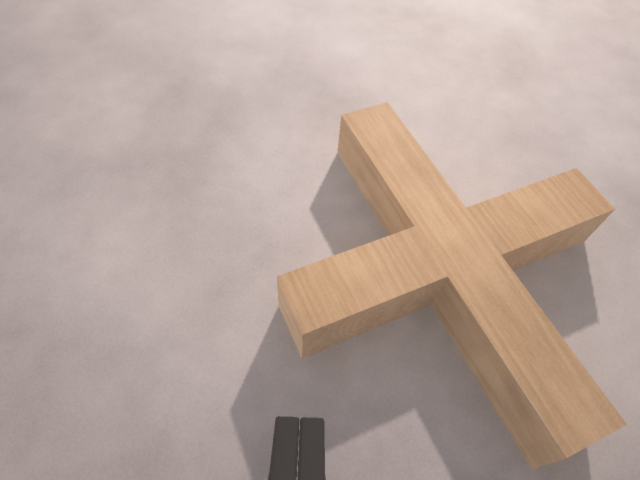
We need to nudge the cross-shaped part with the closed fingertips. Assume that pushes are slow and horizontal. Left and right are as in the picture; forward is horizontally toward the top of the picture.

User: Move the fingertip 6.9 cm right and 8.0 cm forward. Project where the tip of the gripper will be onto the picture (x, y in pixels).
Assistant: [478, 215]

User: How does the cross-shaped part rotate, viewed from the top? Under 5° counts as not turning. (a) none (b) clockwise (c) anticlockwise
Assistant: a

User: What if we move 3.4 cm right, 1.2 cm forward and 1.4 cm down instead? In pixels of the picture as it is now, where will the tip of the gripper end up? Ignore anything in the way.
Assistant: [398, 400]

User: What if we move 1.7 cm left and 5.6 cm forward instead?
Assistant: [255, 263]

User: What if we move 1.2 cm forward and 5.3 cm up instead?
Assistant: [303, 318]
